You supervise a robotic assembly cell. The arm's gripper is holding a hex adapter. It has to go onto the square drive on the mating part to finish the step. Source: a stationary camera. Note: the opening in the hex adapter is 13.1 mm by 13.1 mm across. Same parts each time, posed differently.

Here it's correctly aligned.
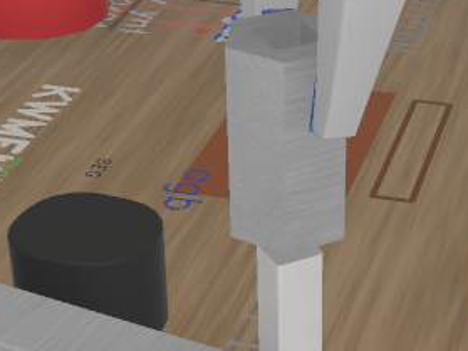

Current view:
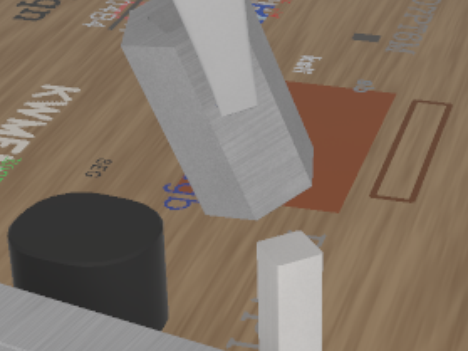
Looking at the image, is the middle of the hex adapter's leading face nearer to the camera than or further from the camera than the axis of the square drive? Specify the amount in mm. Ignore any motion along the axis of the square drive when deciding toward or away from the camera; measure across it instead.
further, 3.0 mm
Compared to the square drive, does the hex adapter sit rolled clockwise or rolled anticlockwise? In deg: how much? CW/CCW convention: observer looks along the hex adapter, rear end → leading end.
0°
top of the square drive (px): [289, 247]
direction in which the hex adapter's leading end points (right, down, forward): [0.31, 0.77, 0.56]

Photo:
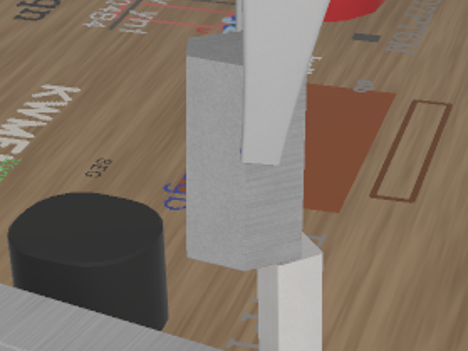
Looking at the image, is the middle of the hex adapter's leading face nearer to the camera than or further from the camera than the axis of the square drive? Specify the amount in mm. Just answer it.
nearer, 4.2 mm
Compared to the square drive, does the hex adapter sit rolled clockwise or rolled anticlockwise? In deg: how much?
anticlockwise, 5°
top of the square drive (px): [289, 247]
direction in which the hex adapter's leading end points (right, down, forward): [-0.05, 0.94, 0.34]

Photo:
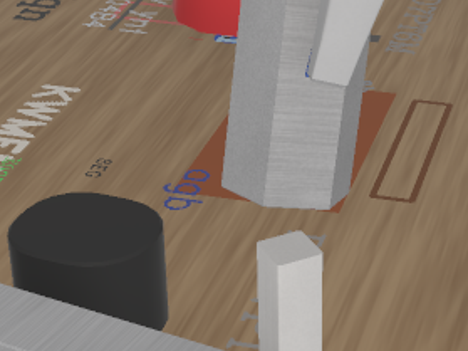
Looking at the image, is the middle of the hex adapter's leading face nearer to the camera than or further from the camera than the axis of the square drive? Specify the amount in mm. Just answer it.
nearer, 2.0 mm
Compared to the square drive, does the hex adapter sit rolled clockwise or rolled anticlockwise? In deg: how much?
clockwise, 17°
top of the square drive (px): [289, 247]
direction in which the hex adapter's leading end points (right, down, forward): [-0.13, 0.95, 0.27]
